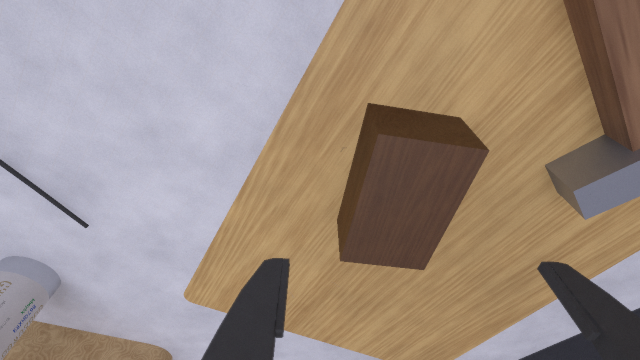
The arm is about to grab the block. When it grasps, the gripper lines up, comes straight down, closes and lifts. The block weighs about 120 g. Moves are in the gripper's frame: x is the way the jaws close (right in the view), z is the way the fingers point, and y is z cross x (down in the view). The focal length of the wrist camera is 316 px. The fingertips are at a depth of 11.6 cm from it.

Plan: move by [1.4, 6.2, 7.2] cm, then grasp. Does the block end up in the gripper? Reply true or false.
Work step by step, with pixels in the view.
Open fingertips: [321, 237] and [458, 239]
Their height above the table: 2.4 cm
Way in: clear.
The fingers overlap it by 1.5 cm from their tips.
Width at the pads: 5.6 cm
Once gripped, the pads press on it about 5° from head-on.
Weight: about 120 g
Center of mass: [397, 192], 3.7 cm horizontally from the middle of where it's gripped
The pads can hold that.
Answer: true

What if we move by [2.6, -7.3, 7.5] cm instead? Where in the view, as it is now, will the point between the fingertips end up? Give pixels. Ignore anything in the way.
[465, 12]

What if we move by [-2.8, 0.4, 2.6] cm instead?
[335, 221]

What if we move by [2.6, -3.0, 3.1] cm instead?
[475, 150]

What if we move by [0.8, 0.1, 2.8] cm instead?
[417, 214]
